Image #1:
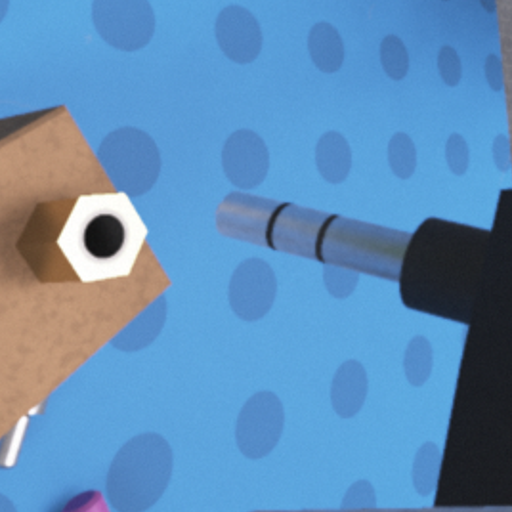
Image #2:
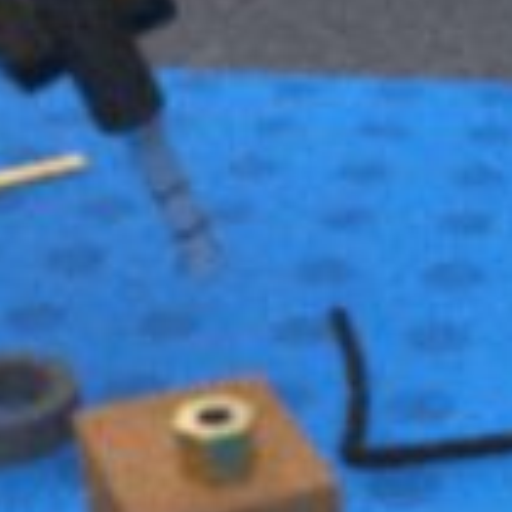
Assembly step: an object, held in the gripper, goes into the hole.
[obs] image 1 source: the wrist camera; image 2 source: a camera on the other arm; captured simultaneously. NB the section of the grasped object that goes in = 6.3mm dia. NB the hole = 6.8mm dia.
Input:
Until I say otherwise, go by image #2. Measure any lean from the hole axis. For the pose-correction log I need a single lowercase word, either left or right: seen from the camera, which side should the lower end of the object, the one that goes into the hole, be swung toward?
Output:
left
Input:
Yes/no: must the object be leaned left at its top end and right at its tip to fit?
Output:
no
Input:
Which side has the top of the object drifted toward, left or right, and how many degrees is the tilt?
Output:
Left, 19°
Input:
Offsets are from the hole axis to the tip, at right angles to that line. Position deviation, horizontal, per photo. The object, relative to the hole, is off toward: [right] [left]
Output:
Right
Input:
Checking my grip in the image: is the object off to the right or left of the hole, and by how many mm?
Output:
Right, 2 mm
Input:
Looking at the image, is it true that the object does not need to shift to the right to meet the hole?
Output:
Yes
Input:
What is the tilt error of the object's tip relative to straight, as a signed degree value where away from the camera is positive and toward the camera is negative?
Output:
+5°
